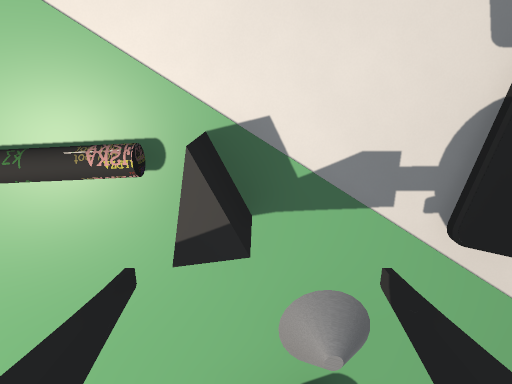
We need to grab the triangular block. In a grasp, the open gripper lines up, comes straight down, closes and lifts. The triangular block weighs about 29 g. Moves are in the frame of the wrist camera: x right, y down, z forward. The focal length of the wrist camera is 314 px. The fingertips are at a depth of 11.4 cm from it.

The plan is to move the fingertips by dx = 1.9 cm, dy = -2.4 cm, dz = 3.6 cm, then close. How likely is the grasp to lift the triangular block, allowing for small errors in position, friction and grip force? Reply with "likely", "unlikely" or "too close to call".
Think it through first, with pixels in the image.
Open fingertips: [203, 205] and [389, 205]
Their height above the table: 1.2 cm
Way in: a finger hits the triangular block at [185, 241].
Answer: unlikely
